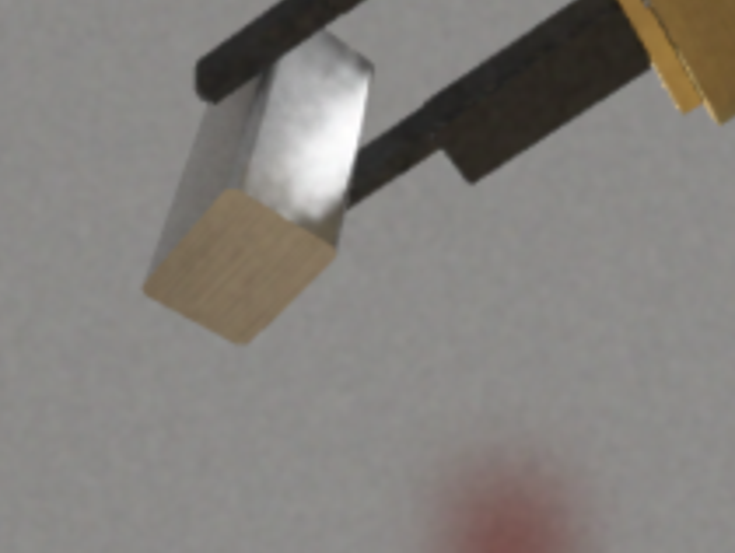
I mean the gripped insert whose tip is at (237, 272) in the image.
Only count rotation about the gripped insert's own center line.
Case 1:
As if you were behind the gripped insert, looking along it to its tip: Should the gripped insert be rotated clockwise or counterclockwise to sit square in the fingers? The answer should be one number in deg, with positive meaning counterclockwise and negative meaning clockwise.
19
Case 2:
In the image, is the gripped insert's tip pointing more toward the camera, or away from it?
Toward
